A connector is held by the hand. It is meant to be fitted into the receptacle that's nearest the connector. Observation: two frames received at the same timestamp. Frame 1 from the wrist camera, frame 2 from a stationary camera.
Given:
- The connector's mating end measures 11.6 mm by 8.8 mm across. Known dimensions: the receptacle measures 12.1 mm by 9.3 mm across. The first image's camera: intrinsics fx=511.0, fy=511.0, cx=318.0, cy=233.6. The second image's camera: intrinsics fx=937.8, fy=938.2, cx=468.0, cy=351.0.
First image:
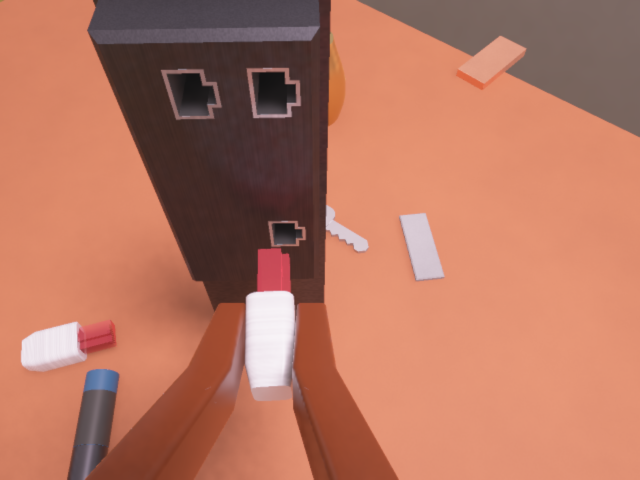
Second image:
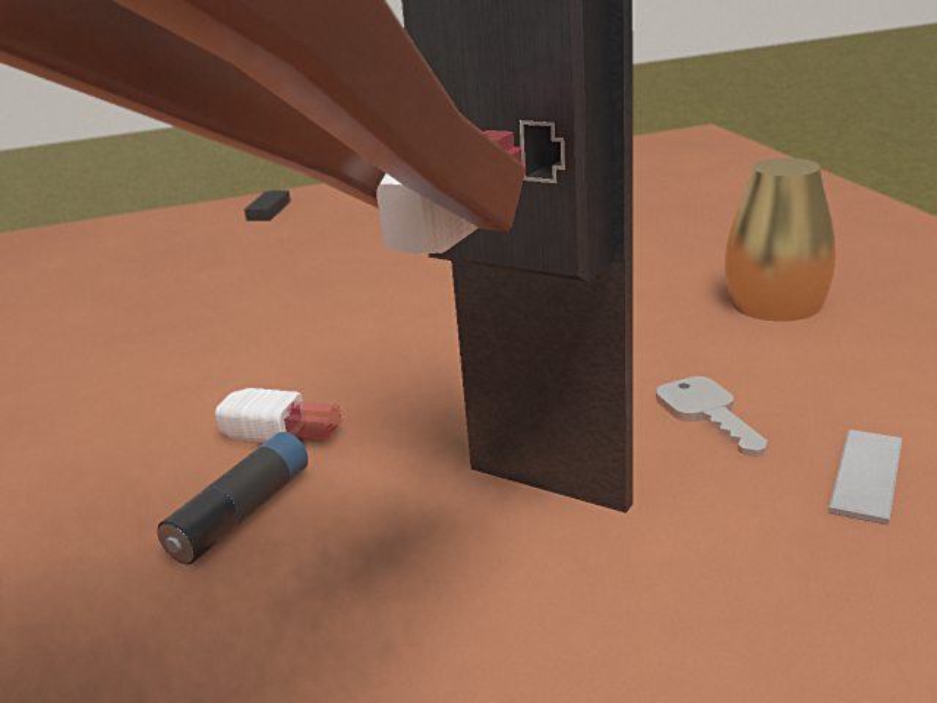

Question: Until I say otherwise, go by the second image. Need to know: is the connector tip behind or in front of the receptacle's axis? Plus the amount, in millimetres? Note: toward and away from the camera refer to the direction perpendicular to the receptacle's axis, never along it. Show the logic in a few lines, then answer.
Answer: The second image: leading end at (502, 156), receptacle at (538, 152)
The first image: leading end at (270, 258), receptacle at (284, 234)
Let g be the gap along the axis, d the offset away from the second image's camera, and s the offset downward in the second image
s ≈ -2.9 mm
In the second image it looks 7.4 mm out along the axis: 0.53 g + 0.85 d + 0.01 s = 7.4
In the first image it looks 7.3 mm out along the axis: 0.83 g + 0.29 d + 0.47 s = 7.3
Solving: g = 9.4 mm, d = 2.9 mm
So: 2.9 mm behind
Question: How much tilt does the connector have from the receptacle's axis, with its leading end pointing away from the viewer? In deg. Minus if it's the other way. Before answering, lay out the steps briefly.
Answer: Leading end at (502, 156)
30 mm back along its center line: (430, 201)
If it were straight, that would be at (425, 197)
The difference has a component of 1.7 px toward the viewer
At about 3.95 px/mm, that's 1.7 / 3.95 = 0.4 mm
Its back end leans asin(0.4 / 30) = 1° that way, so its leading end points away from the viewer
So: 1
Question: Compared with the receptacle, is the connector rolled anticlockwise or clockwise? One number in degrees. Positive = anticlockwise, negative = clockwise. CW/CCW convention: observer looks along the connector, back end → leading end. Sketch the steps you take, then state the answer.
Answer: Across its leading end, its midline runs from (500, 130) to (504, 182)
Matched to the receptacle, that would run from (500, 130) to (504, 182)
So it's rolled about 0°
So: 0
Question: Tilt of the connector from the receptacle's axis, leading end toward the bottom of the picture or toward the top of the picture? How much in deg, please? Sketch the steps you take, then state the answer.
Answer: Leading end at (502, 156)
30 mm back along its center line: (430, 201)
If it were straight, that would be at (425, 197)
The difference has a component of 5.6 px toward the bottom of the picture
At about 5.16 px/mm, that's 5.6 / 5.16 = 1.1 mm
Its back end leans asin(1.1 / 30) = 2° that way, so its leading end points toward the top of the picture
So: 2° up
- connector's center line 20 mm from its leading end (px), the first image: (271, 320)
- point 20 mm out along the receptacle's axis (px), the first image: (283, 291)
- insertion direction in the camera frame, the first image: [-0.03, -0.83, 0.56]
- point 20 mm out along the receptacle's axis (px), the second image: (493, 176)
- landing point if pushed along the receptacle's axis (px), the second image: (523, 145)
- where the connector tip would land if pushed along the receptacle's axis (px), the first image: (271, 232)
